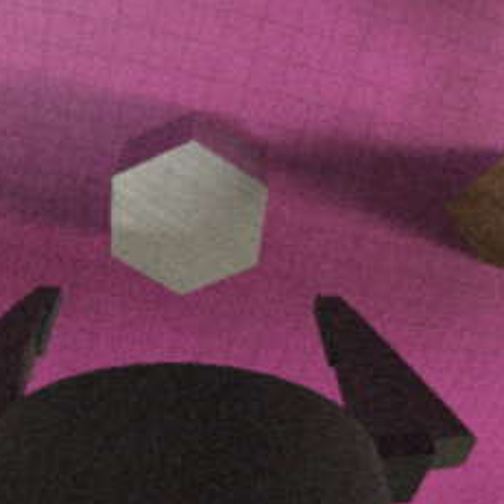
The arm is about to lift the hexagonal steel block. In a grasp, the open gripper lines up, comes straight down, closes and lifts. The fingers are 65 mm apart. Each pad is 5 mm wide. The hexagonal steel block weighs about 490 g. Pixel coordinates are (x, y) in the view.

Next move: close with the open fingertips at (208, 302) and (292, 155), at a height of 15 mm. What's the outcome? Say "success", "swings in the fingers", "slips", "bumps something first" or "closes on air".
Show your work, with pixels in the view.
Way in: clear.
The fingers overlap it by 17 mm from their tips.
They meet a corner or a slope.
That's too steep for friction to hold.
Answer: slips
